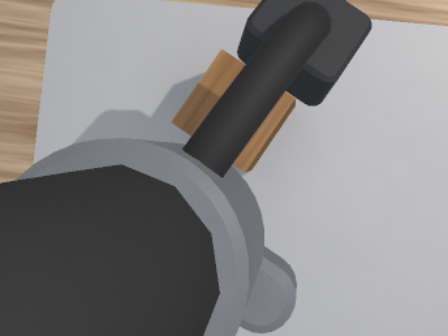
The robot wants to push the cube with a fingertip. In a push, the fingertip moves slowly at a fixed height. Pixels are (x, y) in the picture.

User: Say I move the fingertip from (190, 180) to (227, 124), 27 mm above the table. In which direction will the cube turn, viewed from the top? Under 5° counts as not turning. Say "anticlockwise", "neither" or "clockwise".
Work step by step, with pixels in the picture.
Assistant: In the picture, it goes mostly up.
The center of mass is at (237, 113).
The push's line passes through the center of mass.
Pushing up, through the center of mass, slides it with almost no turn.
Answer: neither
